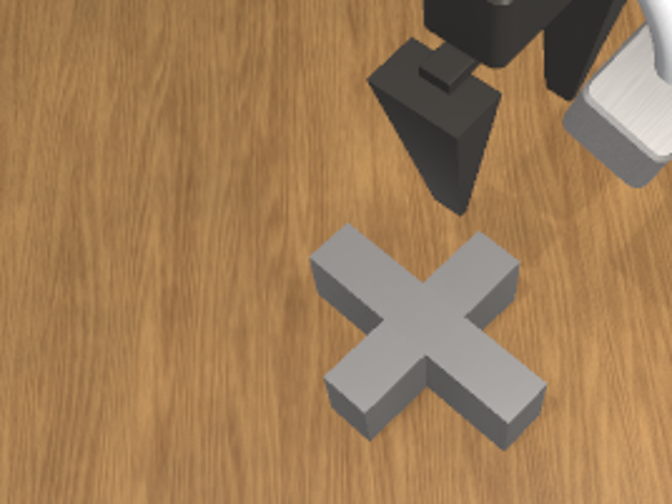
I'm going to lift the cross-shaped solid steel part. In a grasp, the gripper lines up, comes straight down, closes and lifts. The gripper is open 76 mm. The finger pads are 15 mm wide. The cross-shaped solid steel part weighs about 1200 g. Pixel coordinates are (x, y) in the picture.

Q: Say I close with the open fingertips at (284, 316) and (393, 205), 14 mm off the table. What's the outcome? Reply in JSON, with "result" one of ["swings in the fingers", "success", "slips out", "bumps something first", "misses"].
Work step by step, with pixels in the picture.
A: Way in: clear.
The fingers overlap it by 19 mm from their tips.
Width at the pads: 25 mm
Once gripped, the pads press on it head-on.
Weight: about 1200 g
Center of mass: (424, 335), 55 mm horizontally from the middle of where it's gripped
That's more twist than the pads can resist.
Answer: {"result": "swings in the fingers"}
